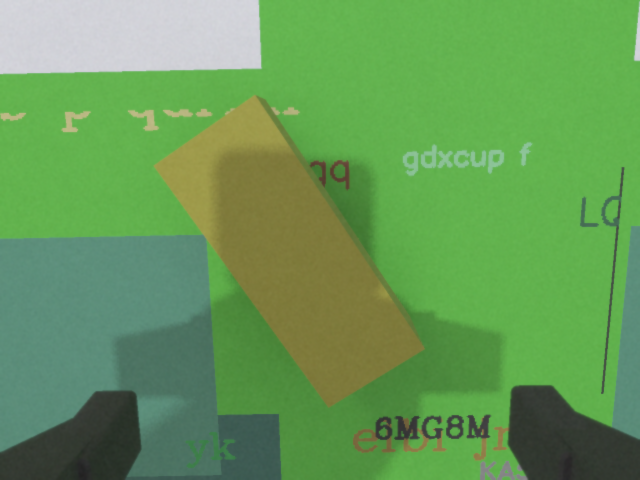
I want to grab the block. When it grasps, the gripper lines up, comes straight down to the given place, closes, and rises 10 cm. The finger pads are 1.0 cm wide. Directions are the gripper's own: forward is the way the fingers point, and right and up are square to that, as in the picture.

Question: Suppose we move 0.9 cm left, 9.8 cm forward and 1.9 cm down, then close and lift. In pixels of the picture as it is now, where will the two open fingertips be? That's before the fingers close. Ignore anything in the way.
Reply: (202, 328) and (391, 325)

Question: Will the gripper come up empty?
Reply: Yes.

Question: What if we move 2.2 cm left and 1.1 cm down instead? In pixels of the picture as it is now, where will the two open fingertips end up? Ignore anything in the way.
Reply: (29, 476) and (389, 471)

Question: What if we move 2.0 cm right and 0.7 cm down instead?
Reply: (249, 452) and (613, 448)

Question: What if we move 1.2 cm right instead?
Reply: (202, 420) and (571, 415)

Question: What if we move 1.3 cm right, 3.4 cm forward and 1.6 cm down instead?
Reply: (239, 406) and (511, 402)

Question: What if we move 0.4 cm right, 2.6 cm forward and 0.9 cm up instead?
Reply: (189, 325) and (489, 321)

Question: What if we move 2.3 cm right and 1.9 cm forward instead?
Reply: (270, 374) and (582, 369)

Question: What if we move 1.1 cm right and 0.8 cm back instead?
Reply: (187, 442) and (584, 437)

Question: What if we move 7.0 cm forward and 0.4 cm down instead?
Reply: (211, 315) and (433, 312)
